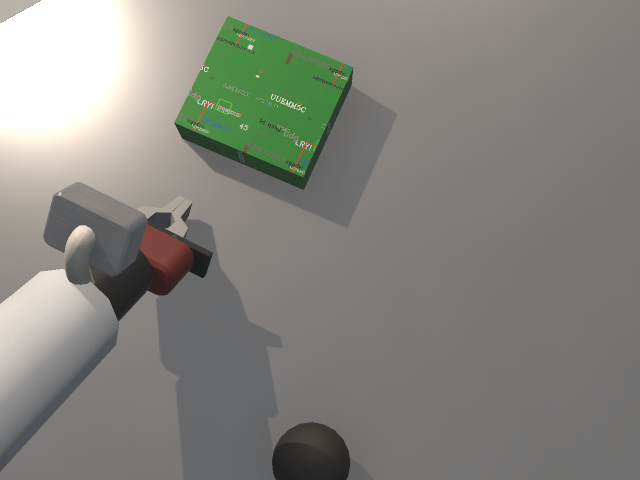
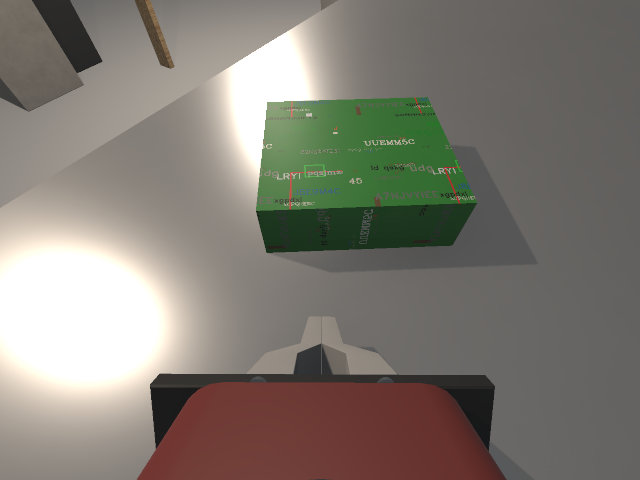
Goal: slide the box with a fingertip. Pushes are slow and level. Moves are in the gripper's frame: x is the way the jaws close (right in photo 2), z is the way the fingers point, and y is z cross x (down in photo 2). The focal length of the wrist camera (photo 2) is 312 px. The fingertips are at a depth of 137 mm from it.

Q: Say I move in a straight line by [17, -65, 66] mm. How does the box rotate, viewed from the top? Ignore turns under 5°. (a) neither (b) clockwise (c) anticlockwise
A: a

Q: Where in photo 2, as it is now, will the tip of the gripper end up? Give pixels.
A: [350, 185]

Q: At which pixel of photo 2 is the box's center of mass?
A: [353, 168]

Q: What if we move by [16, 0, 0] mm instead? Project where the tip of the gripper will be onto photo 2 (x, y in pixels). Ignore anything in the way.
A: [358, 332]

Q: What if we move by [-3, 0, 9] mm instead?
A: [314, 324]

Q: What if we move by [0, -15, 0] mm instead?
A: [321, 301]

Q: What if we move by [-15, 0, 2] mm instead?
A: [288, 330]
